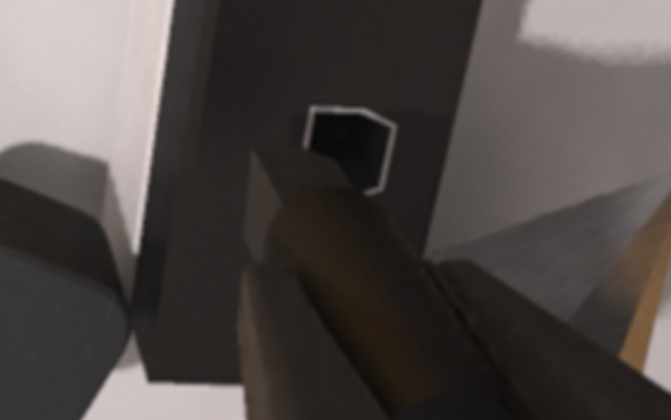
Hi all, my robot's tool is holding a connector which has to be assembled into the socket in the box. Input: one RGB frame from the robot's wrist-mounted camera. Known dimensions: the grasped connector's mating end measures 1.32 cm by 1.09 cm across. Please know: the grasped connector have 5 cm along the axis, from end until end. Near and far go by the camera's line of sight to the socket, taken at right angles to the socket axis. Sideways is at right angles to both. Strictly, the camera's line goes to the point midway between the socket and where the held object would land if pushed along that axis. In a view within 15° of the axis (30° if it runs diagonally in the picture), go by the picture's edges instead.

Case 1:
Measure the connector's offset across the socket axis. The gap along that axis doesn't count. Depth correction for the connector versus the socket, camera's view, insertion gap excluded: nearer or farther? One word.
farther
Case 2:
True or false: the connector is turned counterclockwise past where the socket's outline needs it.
True
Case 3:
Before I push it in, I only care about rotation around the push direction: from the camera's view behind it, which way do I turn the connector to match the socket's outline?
Clockwise
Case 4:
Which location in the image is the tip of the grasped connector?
[288, 191]
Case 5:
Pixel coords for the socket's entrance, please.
[345, 155]
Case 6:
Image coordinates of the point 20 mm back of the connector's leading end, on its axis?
[338, 280]
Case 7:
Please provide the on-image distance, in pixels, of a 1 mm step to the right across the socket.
7.2
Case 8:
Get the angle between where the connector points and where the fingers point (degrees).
1
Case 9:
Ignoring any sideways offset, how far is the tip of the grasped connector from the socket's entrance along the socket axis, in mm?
13.9 mm
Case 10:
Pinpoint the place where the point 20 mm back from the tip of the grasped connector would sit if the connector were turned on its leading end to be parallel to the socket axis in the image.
[338, 280]
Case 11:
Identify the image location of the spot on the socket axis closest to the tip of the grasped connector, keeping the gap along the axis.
[381, 208]
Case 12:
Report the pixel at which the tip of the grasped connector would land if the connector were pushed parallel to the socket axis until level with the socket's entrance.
[259, 139]
